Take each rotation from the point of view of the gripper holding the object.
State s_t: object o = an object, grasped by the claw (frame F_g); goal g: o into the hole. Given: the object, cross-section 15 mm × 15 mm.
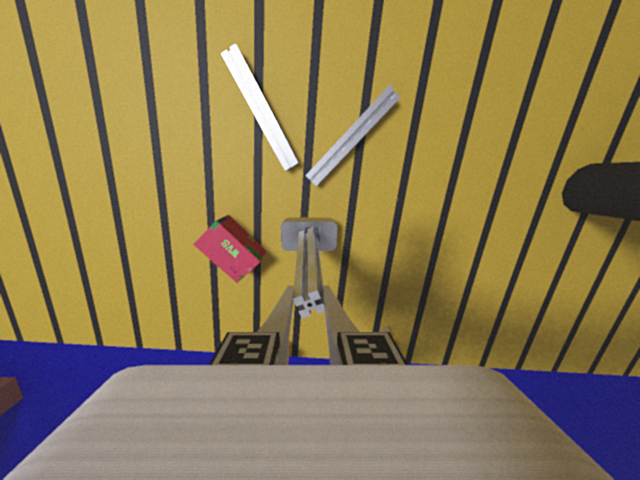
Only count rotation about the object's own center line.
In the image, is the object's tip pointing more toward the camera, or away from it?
Away
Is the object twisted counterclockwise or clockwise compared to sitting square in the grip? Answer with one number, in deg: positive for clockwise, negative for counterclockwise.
-21
